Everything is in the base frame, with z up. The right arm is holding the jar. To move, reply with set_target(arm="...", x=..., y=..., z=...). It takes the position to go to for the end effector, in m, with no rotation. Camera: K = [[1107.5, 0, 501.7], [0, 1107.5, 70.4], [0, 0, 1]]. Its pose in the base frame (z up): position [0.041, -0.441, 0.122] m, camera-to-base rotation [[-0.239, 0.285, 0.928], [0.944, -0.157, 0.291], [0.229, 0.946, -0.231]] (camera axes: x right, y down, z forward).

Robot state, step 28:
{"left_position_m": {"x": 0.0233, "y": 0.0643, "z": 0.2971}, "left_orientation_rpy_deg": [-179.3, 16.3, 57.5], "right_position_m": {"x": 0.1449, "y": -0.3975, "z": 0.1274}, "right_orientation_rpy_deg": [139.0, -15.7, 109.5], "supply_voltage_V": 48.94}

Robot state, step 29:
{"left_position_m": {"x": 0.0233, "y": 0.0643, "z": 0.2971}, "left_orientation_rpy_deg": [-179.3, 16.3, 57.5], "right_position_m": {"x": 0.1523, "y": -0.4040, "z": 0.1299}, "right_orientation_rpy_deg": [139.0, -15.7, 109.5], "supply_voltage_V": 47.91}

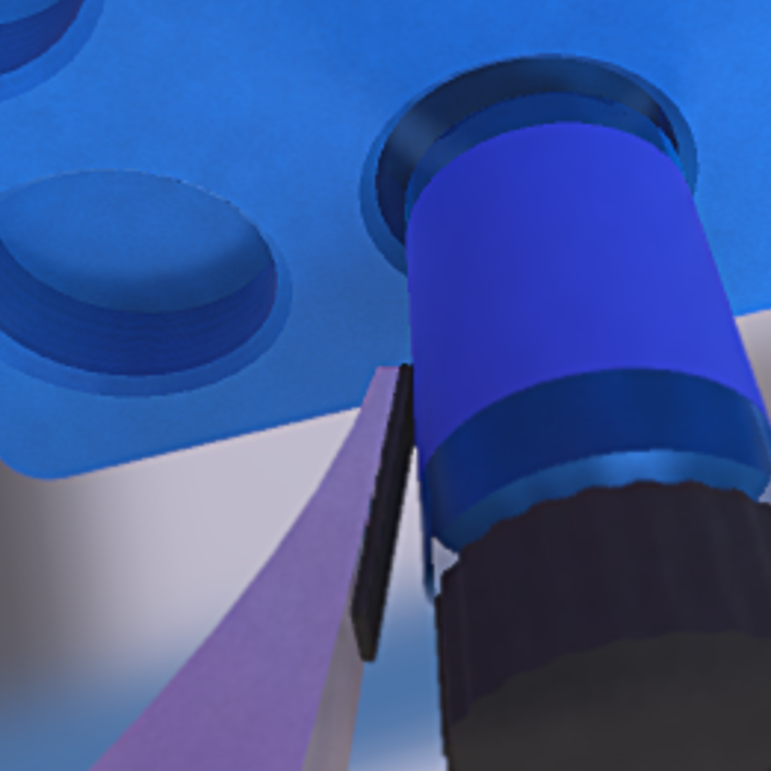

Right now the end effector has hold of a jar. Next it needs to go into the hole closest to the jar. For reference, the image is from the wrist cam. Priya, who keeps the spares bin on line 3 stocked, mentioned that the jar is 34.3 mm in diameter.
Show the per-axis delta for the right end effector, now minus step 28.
{"x": 0.0074, "y": -0.0065, "z": 0.0025}

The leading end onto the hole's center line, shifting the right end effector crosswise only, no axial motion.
set_target(arm="right", x=0.1526, y=-0.4055, z=0.1297)
